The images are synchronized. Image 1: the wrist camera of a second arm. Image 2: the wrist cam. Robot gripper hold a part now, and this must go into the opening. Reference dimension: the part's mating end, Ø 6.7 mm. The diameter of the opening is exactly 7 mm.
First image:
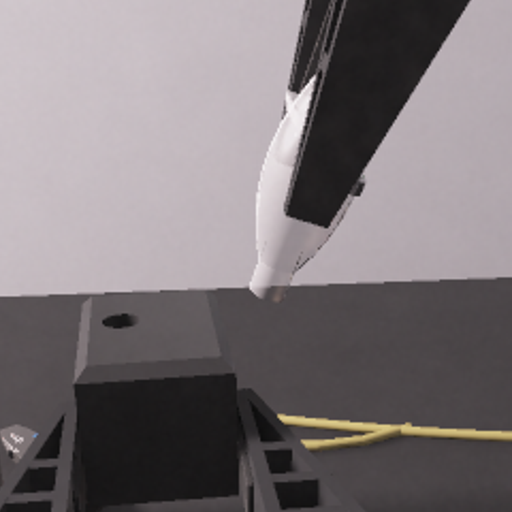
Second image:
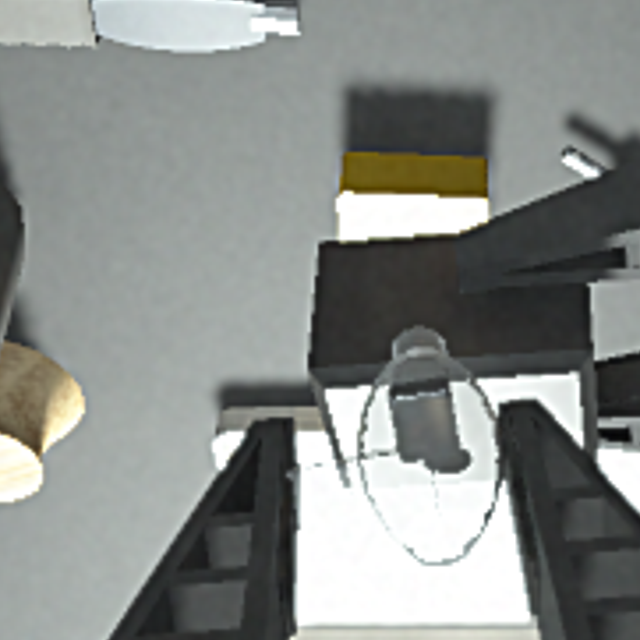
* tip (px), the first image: (266, 293)
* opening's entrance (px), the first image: (121, 321)
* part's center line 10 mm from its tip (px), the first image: (285, 243)
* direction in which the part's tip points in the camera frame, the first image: [-0.30, 0.78, 0.55]
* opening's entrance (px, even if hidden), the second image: (447, 459)
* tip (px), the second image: (418, 350)
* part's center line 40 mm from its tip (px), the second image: (439, 538)
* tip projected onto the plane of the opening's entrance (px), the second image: (419, 330)
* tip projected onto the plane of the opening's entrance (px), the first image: (266, 310)

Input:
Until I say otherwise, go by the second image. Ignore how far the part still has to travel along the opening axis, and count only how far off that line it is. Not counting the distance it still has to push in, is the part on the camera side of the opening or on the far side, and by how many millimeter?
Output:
On the camera side, 26.4 mm.

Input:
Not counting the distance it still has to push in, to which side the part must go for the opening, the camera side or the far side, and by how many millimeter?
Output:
To the far side, 26.4 mm.

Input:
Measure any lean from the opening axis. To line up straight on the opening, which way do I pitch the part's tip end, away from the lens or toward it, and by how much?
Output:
Toward the lens, 20°

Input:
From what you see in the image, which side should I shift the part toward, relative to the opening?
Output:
The right

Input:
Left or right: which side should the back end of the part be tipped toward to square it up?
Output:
Left

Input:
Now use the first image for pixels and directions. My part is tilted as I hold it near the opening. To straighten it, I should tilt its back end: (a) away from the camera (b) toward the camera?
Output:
a
